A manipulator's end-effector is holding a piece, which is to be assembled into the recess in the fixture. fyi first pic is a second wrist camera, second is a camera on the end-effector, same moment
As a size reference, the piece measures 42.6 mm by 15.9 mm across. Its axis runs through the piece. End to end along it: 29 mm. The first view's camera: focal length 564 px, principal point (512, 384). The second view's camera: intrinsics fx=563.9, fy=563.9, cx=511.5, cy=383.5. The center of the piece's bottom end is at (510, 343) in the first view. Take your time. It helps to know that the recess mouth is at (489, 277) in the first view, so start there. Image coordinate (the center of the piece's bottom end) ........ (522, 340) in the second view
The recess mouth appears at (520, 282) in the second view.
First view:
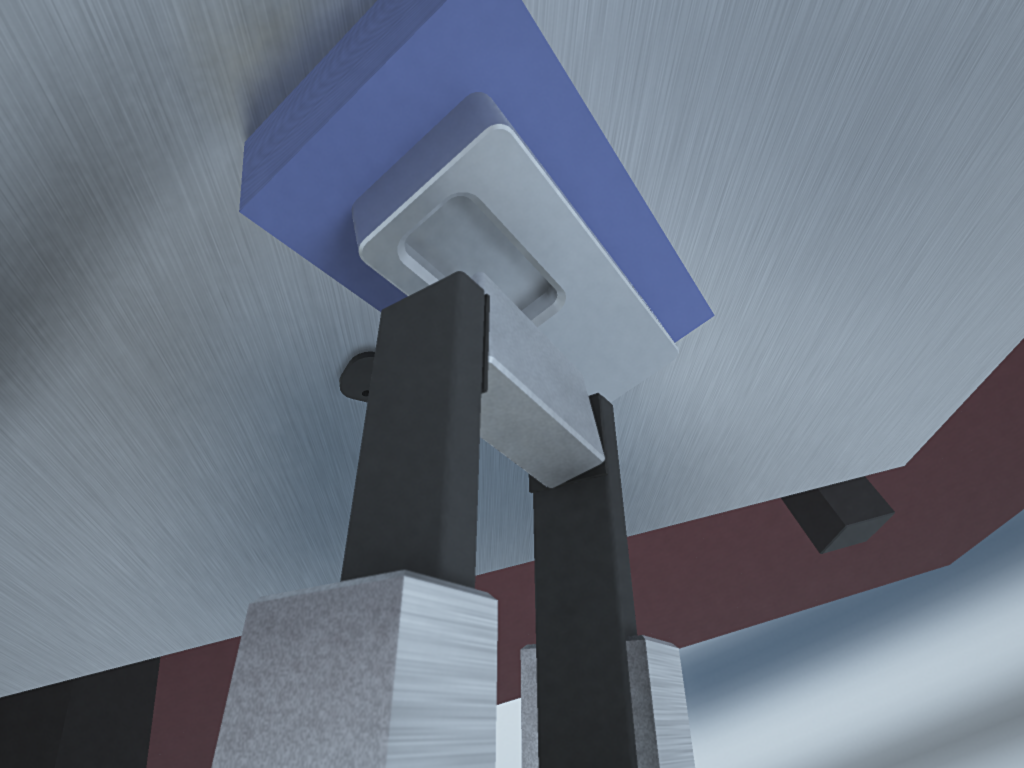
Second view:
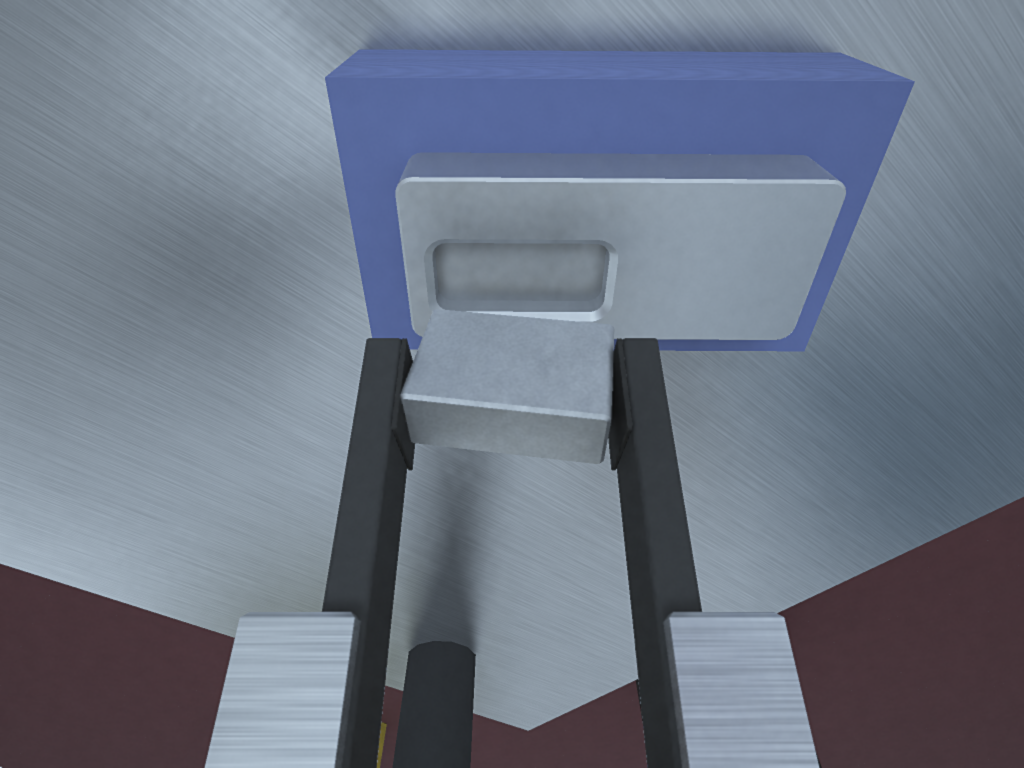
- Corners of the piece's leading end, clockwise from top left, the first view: (431, 307), (480, 271), (580, 374), (535, 400)
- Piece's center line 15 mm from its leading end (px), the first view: (517, 386)
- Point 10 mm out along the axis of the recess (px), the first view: (498, 300)
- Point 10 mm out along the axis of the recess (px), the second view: (521, 301)
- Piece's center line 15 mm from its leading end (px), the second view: (513, 384)
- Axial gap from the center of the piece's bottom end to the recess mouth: 25.7 mm
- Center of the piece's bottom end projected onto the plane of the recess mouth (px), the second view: (520, 287)
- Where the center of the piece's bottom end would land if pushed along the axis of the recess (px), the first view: (485, 281)

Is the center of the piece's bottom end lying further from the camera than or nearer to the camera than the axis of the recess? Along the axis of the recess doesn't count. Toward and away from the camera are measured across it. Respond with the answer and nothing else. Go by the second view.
Further

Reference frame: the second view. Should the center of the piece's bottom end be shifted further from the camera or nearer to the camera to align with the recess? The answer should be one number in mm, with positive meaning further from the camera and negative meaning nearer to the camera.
-1.5

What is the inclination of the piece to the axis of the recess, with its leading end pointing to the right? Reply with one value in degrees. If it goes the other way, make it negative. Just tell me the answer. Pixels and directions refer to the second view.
+9

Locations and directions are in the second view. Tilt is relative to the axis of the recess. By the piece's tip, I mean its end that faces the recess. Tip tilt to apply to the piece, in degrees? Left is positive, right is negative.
+9°

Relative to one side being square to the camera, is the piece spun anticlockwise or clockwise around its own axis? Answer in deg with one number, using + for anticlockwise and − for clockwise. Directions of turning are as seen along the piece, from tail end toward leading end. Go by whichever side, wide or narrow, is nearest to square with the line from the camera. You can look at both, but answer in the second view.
+8

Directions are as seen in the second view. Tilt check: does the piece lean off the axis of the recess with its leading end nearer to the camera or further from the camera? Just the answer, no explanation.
Nearer

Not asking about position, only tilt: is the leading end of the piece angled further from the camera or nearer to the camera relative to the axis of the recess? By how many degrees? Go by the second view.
7 degrees nearer

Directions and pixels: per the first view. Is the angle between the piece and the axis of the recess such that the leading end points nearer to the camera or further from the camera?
Further

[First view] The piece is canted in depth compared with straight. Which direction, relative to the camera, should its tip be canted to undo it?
Toward the camera
